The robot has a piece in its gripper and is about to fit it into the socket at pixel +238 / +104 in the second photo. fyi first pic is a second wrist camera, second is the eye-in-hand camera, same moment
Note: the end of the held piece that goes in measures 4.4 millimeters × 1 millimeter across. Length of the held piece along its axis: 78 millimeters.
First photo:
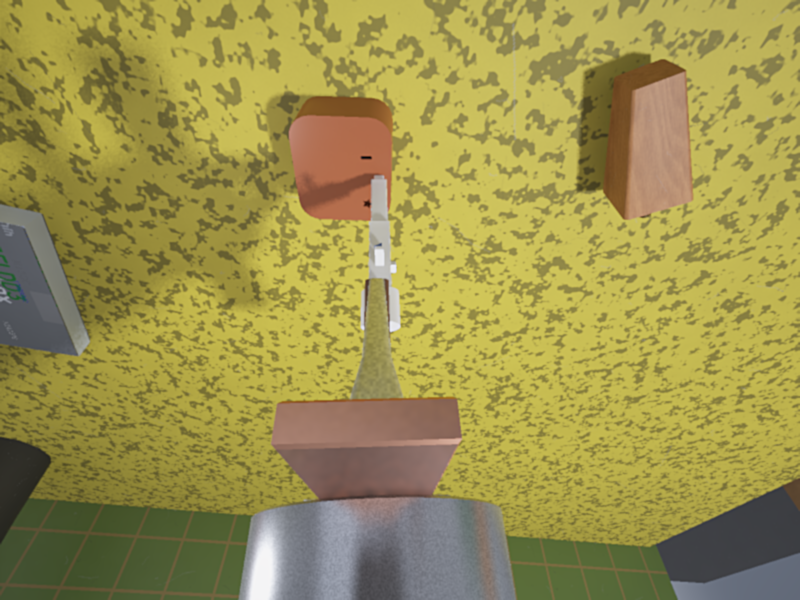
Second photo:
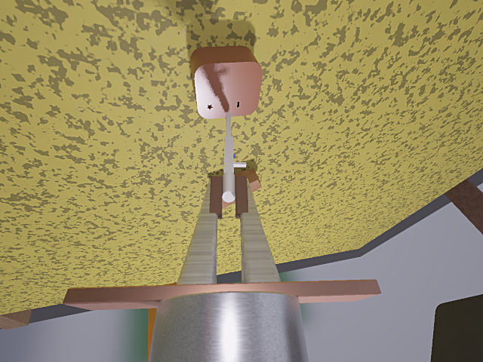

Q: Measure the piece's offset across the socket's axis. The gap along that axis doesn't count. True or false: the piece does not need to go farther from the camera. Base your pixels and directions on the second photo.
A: True

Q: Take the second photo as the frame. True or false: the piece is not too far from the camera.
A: False

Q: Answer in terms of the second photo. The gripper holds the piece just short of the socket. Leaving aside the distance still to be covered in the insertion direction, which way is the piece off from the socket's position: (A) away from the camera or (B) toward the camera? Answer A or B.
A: A

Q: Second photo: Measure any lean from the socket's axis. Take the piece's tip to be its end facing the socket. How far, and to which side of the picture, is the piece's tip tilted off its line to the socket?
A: 12° to the right

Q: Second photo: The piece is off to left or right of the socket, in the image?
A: Left
